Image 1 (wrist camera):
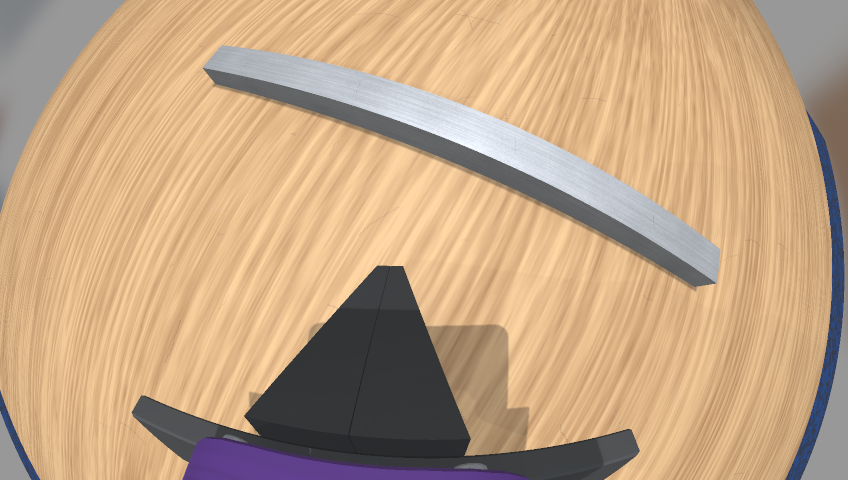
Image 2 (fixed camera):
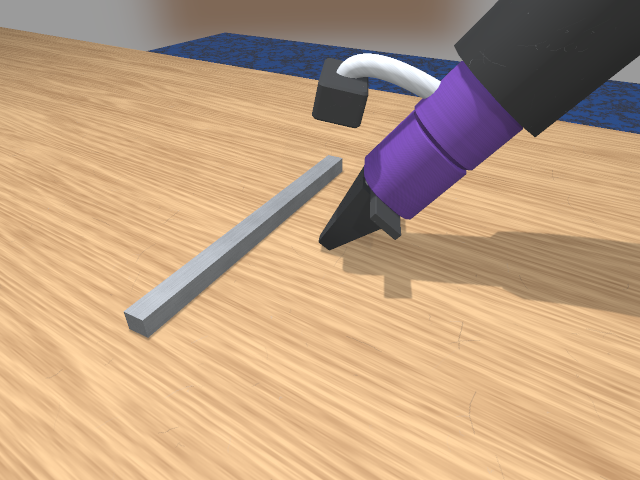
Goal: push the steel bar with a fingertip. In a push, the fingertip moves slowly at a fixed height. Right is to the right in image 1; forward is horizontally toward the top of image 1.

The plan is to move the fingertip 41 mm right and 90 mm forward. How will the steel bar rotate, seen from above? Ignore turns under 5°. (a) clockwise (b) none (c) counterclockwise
c
